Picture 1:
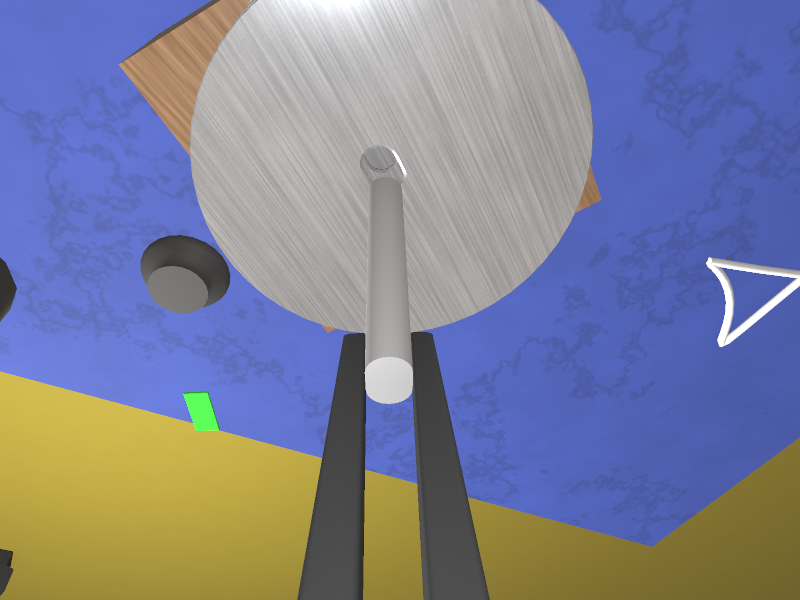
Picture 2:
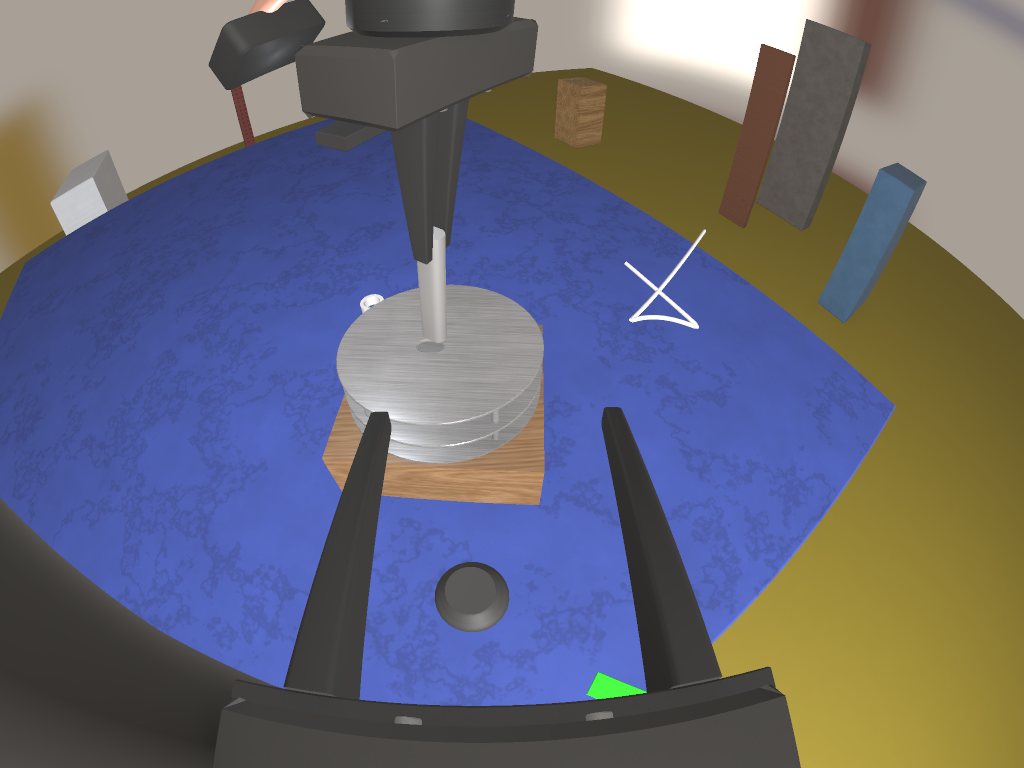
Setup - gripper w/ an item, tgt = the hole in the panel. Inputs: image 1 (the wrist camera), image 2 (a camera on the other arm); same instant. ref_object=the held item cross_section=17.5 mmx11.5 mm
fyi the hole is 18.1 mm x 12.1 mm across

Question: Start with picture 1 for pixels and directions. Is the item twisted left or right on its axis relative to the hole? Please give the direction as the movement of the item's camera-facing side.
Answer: right
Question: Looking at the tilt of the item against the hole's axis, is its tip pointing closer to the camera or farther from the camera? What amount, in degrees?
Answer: closer, 6.1 degrees
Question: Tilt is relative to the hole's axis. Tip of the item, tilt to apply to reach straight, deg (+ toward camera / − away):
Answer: -6.1°
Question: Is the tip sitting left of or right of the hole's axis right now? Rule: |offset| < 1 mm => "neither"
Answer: left
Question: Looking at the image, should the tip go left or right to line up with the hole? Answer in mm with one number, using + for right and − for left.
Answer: 1.4
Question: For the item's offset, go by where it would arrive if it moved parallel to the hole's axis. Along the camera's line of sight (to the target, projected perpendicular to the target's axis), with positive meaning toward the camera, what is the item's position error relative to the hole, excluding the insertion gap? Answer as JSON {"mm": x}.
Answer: {"mm": -5.2}
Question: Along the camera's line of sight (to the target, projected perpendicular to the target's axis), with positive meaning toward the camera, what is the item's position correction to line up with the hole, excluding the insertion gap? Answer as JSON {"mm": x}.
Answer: {"mm": 5.2}
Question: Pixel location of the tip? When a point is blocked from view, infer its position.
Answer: (385, 199)
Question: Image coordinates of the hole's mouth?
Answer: (383, 170)
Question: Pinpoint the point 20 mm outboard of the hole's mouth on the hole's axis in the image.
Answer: (388, 193)
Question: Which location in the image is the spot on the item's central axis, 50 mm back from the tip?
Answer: (387, 293)
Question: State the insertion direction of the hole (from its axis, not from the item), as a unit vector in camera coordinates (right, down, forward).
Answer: [-0.11, -0.57, 0.82]
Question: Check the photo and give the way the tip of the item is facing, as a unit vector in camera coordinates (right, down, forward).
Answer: [-0.03, -0.67, 0.74]
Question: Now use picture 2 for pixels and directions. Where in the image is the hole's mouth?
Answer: (430, 345)
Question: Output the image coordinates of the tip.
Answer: (434, 334)
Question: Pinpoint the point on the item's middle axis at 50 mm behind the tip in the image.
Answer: (431, 277)
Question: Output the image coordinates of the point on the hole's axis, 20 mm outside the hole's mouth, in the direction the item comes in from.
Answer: (427, 322)
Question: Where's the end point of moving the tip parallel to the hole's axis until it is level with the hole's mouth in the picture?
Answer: (436, 348)
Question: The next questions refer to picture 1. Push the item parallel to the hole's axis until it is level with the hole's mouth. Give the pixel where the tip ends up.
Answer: (382, 184)
